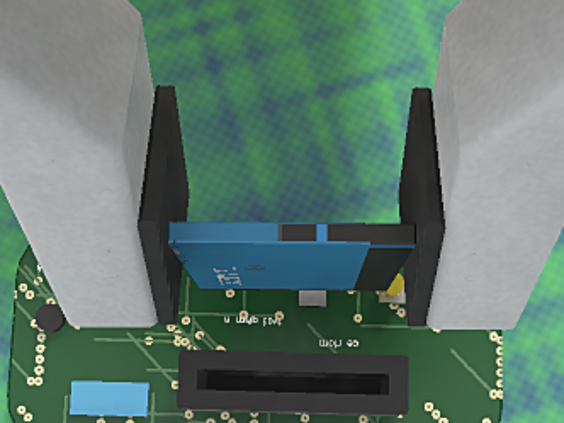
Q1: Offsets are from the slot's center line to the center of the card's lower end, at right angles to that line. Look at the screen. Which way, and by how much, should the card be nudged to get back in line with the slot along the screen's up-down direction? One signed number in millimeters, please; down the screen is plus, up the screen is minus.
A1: +13 mm
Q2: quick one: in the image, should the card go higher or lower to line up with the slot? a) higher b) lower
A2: b
